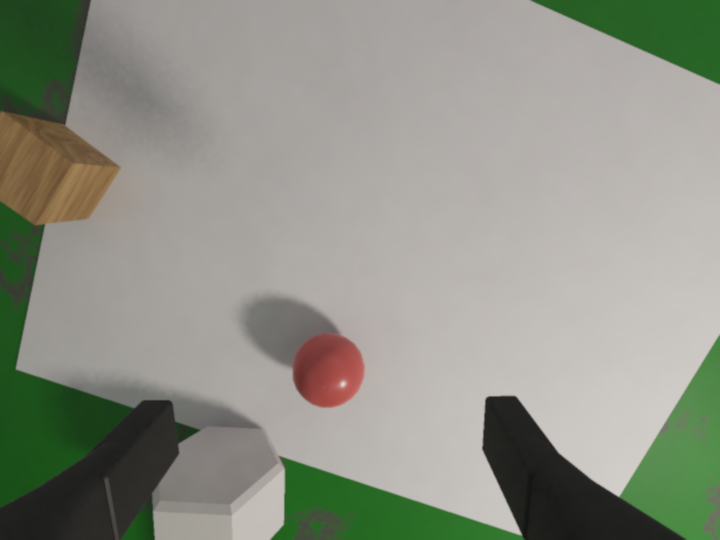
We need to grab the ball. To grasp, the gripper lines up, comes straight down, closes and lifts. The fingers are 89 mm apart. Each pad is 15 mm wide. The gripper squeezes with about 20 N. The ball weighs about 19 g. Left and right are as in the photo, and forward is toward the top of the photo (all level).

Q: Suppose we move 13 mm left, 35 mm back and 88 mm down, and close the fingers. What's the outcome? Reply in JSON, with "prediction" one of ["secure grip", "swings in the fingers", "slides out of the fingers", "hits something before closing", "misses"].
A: {"prediction": "secure grip"}
